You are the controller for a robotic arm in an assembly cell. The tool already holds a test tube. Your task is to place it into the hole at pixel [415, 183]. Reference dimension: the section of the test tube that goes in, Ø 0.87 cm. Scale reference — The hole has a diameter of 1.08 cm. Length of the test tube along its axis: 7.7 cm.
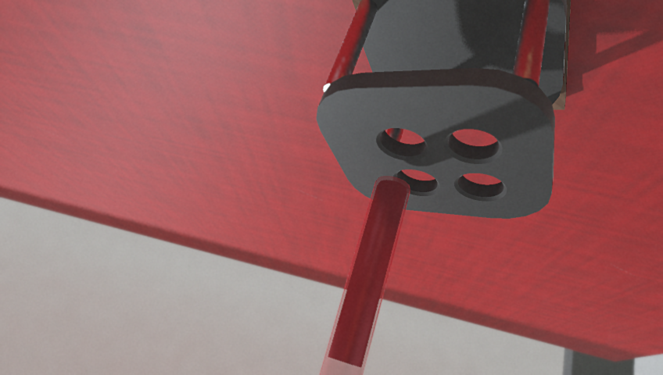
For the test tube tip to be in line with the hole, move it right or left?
Right

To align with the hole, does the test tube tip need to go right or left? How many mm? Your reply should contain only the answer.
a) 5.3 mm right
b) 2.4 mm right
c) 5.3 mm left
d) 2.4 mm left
a

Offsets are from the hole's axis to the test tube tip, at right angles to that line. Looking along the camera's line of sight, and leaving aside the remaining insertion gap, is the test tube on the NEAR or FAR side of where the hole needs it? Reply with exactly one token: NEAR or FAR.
NEAR

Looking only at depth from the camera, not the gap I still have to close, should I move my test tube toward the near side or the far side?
Toward the far side.

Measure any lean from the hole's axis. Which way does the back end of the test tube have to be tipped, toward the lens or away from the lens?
Toward the lens

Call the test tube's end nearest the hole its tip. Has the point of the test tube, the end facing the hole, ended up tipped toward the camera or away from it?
Toward the camera
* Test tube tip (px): (393, 183)
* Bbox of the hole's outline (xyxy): [395, 171, 436, 194]
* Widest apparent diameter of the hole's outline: 42 px
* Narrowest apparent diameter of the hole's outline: 22 px
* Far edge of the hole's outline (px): (412, 193)
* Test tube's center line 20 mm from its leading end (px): (372, 261)
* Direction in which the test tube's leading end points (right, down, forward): [0.29, -0.89, 0.35]
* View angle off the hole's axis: 59 deg

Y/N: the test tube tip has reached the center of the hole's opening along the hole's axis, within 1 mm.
No
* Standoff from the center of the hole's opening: 5.7 mm
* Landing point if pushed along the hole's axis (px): (399, 164)
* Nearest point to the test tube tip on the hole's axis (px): (411, 201)
